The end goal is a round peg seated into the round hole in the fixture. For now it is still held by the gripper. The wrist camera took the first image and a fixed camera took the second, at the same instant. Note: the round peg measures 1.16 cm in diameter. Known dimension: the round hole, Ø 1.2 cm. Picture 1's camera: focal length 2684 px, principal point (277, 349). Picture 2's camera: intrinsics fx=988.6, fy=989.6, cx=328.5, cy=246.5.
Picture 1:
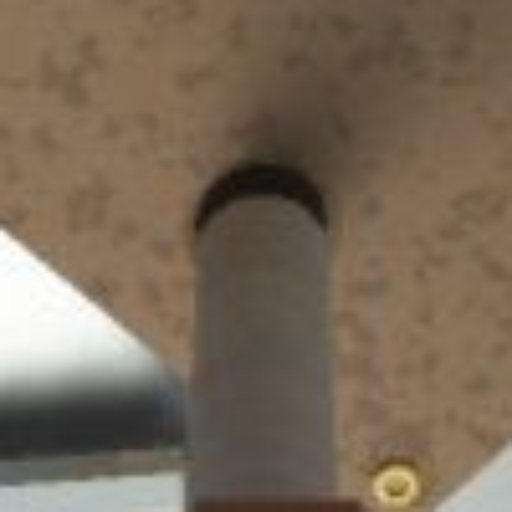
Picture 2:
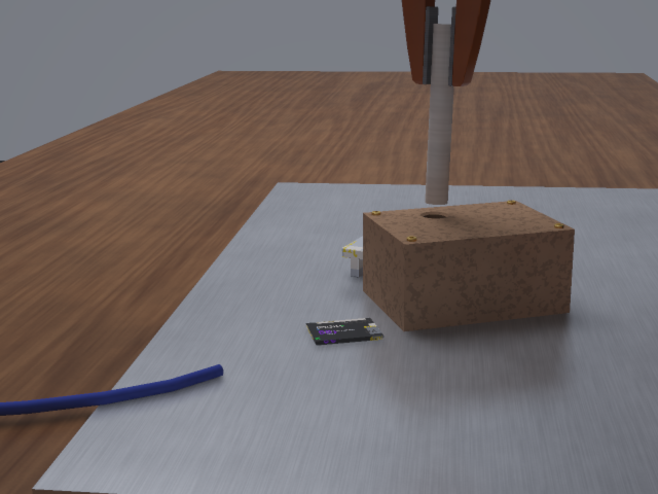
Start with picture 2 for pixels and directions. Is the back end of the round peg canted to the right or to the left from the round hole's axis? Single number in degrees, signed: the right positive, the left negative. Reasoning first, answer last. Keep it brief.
Tip at (436, 202)
50 mm back along its center line: (441, 104)
If it were straight, that would be at (438, 104)
The difference has a component of 3.0 px to the right
At about 2.02 px/mm, that's 3.0 / 2.02 = 1.5 mm
Its back end leans asin(1.5 / 50) = 2° that way, so its tip points to the left
Answer: 2
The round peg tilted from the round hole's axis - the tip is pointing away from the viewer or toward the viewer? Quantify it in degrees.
3° toward
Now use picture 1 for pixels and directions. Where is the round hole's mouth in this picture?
(262, 228)
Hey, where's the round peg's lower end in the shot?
(263, 255)
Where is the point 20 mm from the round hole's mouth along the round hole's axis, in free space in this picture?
(275, 336)
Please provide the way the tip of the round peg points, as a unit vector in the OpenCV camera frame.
[0.00, -0.49, 0.87]
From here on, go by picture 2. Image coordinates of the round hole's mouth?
(434, 215)
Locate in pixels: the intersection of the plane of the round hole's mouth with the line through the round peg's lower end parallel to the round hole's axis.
(436, 215)
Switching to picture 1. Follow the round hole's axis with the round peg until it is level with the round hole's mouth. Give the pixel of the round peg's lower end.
(259, 222)
